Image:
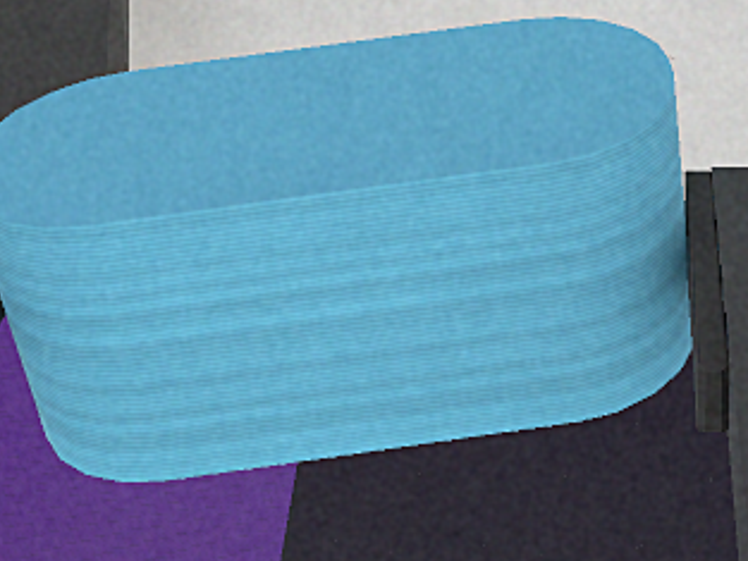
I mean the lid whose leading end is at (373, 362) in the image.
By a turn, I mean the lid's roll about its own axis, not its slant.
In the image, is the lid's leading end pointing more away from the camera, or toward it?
away
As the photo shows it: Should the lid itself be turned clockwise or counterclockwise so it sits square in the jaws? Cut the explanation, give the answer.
clockwise
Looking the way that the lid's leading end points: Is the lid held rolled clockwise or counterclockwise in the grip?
counterclockwise
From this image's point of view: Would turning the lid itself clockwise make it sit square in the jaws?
yes
